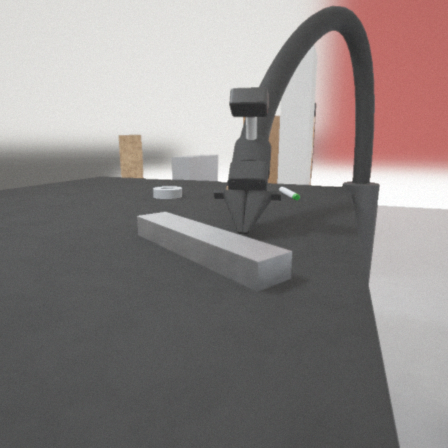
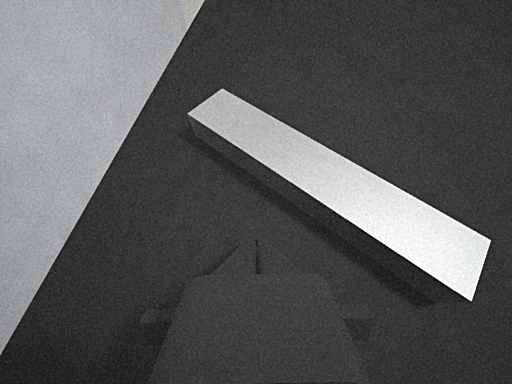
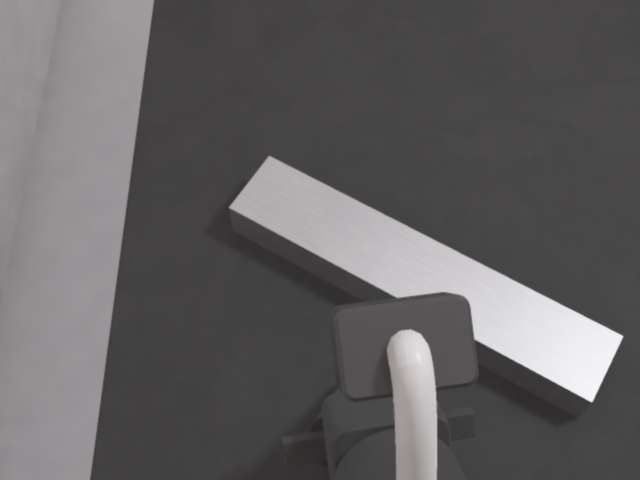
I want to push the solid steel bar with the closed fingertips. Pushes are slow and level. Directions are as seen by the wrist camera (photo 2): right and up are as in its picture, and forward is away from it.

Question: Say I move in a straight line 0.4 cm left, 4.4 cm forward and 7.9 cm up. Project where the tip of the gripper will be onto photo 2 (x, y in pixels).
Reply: [251, 138]

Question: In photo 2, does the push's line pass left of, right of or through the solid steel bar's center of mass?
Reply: Left of it

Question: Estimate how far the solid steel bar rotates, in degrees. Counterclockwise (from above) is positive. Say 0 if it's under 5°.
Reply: -13

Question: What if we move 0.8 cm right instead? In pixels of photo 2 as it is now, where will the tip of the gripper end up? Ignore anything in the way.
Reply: [268, 241]
